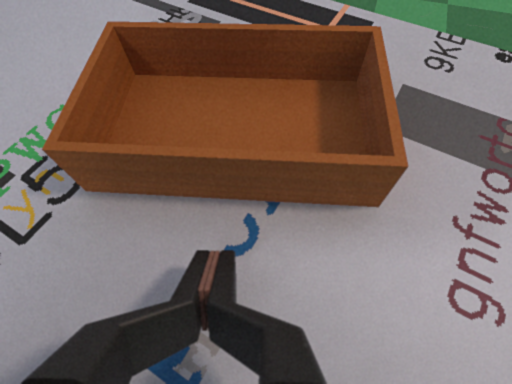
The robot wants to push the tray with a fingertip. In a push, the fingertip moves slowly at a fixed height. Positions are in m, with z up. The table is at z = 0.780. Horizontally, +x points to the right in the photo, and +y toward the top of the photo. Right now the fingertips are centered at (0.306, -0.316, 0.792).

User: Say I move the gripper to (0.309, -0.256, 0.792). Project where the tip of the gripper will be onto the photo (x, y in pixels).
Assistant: (233, 134)

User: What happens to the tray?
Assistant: It slides along with almost no turn.
